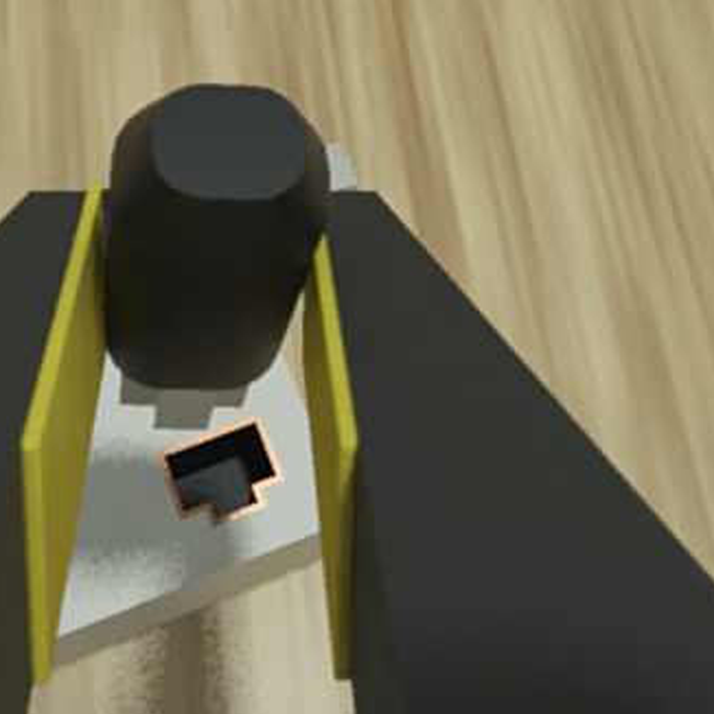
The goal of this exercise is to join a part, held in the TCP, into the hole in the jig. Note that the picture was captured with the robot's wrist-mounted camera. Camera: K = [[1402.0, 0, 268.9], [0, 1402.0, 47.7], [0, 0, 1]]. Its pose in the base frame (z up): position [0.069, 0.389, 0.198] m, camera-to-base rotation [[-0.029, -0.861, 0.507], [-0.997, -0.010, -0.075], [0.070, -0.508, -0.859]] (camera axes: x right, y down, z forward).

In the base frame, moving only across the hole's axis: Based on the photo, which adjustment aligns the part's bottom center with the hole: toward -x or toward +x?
+x
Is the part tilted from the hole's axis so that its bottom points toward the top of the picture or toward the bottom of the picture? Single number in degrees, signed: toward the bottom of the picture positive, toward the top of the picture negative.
0.6
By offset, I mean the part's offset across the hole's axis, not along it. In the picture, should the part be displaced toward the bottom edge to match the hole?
No
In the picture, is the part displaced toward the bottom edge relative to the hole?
Yes
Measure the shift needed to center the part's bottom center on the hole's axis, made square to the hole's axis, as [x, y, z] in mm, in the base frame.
[2.2, -5.5, 0.0]
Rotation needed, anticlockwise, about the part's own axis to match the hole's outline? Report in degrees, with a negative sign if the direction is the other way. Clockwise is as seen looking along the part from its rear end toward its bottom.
21.0
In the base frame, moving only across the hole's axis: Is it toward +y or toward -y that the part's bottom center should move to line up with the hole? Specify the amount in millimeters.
-y, 6 mm
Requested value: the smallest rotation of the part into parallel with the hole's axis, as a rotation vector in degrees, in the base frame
[-3, -1, 0]
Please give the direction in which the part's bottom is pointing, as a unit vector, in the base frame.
[-0.01, 0.05, -1.00]
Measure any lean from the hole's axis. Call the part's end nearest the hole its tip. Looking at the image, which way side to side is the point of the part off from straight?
Left
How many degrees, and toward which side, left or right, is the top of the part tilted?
2.8 degrees, right
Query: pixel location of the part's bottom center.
(181, 373)
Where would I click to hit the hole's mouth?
(220, 466)
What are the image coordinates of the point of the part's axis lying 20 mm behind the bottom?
(197, 297)
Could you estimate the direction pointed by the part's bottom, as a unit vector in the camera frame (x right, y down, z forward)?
[-0.12, 0.52, 0.85]
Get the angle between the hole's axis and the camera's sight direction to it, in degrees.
14.2°
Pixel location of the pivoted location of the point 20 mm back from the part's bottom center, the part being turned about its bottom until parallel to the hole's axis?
(185, 299)
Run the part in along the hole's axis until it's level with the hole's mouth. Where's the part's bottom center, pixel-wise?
(175, 484)
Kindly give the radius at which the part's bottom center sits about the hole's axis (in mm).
6 mm
